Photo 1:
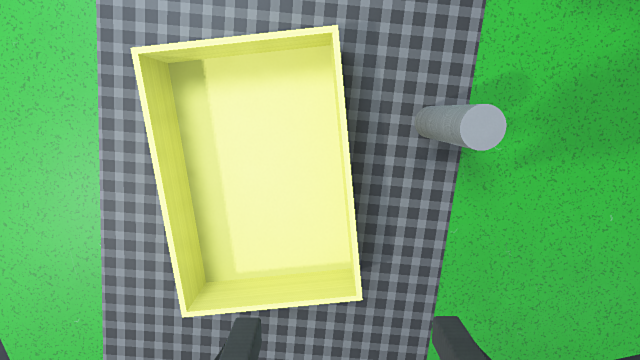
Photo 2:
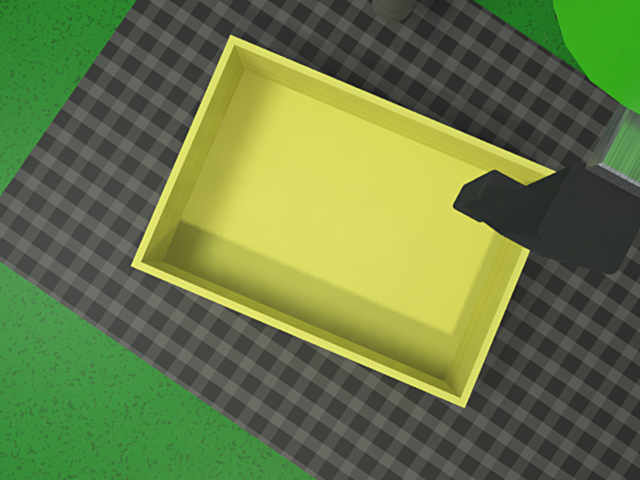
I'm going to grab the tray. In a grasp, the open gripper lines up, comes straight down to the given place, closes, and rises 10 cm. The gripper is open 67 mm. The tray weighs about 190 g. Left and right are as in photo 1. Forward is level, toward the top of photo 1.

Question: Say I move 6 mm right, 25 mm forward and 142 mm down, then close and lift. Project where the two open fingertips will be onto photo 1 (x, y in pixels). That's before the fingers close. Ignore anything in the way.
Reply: (298, 190) and (385, 189)

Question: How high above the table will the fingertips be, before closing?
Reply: 32 mm

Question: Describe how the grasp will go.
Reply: It's held firmly, and lifts cleanly.
